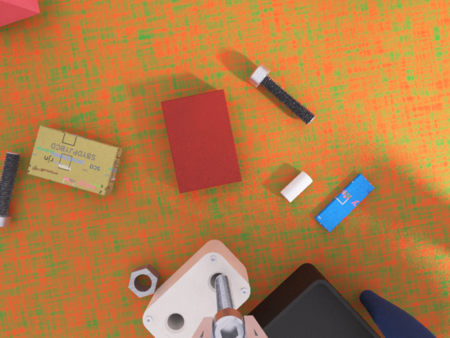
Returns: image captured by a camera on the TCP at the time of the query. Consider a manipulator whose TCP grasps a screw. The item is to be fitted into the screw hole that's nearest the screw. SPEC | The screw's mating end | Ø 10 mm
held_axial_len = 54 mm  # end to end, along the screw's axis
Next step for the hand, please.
Swing the screw's back end 3.6° left and 3.6° towards the camera, pivoting on its tip. Move the screw 2.5 mm left and 2.6 mm away from the camera. Then guide it straight in.

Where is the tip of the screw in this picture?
(222, 281)

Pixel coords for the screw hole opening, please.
(218, 282)

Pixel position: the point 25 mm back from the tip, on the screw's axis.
(225, 301)

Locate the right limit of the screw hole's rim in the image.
(227, 282)

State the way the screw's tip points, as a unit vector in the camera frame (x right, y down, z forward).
[-0.07, -0.09, 0.99]

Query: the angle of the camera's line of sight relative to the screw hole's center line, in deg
21.1

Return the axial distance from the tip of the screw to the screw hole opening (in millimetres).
5.3

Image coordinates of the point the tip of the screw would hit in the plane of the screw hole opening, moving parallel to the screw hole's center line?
(222, 278)
